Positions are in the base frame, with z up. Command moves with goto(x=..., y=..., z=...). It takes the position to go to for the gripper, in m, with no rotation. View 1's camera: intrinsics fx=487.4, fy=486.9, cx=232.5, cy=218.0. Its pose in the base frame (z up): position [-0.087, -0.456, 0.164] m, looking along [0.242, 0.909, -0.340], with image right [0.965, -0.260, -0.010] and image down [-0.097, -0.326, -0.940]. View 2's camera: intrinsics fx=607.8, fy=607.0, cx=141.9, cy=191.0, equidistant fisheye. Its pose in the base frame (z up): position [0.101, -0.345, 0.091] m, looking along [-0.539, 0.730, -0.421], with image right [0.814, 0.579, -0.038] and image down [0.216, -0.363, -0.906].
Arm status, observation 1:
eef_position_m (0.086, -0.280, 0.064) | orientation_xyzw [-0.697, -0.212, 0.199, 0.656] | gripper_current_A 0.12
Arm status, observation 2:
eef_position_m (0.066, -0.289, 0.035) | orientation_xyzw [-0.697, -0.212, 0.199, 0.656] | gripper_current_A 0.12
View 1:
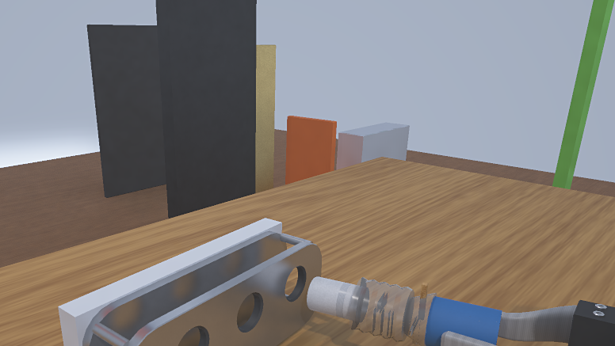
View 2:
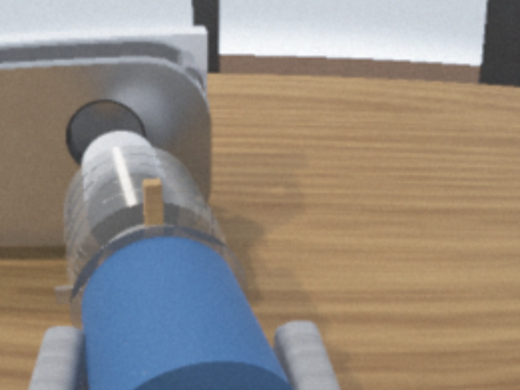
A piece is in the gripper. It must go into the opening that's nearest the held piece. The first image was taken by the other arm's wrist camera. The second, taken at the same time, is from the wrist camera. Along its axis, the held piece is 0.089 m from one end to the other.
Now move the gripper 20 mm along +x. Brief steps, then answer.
Now at (0.066, -0.289, 0.035)
Move by (0.020, 0.000, 0.000)
x: 0.066 + 0.020 = 0.086
y: -0.289 + 0.000 = -0.289
z: 0.035 + 0.000 = 0.035
=> goto(x=0.086, y=-0.289, z=0.035)
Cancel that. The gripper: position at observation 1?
(0.086, -0.280, 0.064)
